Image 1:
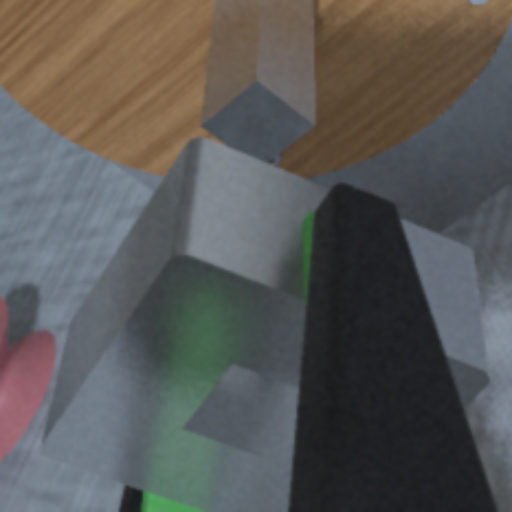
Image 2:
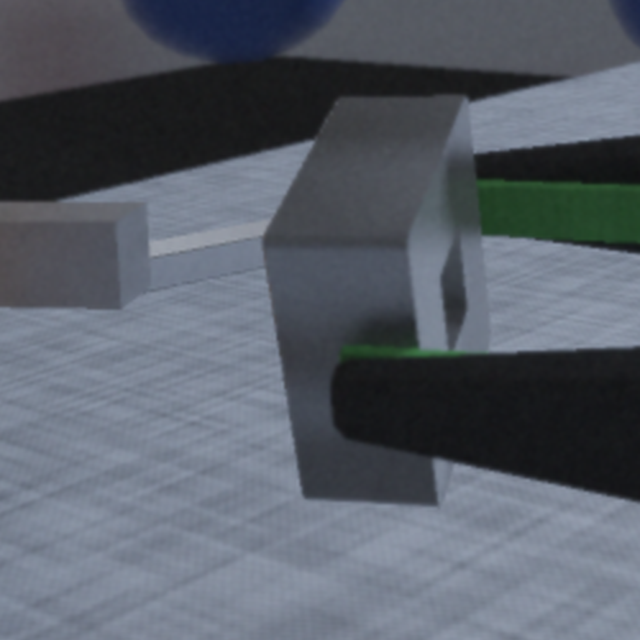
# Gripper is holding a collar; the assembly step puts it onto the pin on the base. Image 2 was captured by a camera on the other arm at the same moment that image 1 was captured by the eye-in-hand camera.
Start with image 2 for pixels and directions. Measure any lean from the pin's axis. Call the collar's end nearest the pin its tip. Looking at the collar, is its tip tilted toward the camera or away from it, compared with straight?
away
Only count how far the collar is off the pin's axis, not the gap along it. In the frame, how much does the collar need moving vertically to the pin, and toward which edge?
4.4 mm, toward the top edge
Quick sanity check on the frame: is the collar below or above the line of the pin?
Below
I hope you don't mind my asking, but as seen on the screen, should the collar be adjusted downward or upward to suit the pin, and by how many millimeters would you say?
Upward, 4.4 mm
